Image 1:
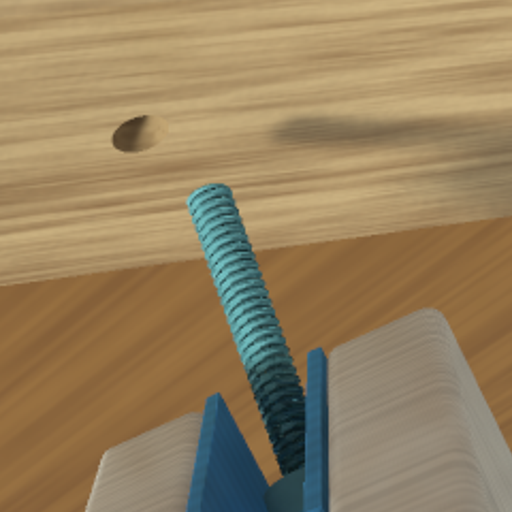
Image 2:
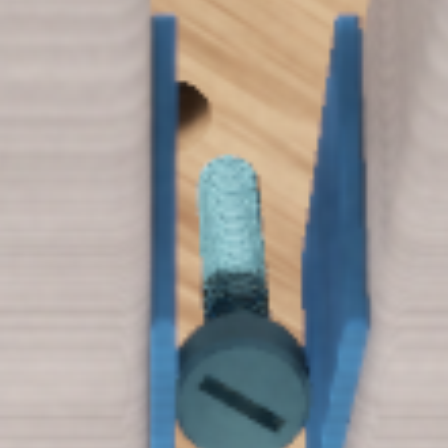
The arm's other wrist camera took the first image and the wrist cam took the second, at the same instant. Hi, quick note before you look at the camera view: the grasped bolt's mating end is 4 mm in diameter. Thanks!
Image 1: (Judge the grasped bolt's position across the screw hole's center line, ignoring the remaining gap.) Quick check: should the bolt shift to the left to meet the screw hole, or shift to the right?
It should shift to the left.
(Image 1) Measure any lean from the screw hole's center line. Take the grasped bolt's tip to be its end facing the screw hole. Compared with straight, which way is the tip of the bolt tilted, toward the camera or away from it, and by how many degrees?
Toward the camera, 2°
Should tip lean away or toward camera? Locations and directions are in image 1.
away
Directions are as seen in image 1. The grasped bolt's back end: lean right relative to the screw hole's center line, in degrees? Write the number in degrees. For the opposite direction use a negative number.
0
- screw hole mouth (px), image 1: [140, 134]
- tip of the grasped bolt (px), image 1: [208, 195]
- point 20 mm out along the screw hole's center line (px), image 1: [205, 330]
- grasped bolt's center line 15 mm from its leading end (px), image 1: [263, 348]
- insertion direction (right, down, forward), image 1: [-0.27, -0.83, 0.50]
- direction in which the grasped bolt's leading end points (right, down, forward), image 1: [-0.28, -0.84, 0.47]
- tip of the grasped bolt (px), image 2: [228, 182]
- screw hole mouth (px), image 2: [173, 116]
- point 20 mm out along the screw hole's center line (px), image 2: [176, 230]
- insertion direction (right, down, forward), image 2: [0.00, -0.44, 0.90]
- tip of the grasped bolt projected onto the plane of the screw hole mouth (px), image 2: [225, 141]
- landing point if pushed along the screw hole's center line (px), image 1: [184, 126]
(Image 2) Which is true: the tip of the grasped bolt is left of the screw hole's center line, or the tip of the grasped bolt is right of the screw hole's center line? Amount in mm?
3.3 mm right
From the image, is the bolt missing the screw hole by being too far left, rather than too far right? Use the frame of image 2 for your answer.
No
